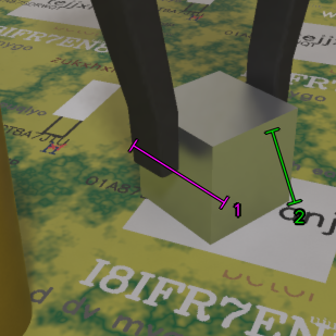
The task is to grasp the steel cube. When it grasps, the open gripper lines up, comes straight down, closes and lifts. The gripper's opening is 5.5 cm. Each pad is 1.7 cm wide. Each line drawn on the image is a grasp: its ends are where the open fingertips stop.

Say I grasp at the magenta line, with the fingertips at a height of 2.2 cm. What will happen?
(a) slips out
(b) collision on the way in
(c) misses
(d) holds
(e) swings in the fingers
d
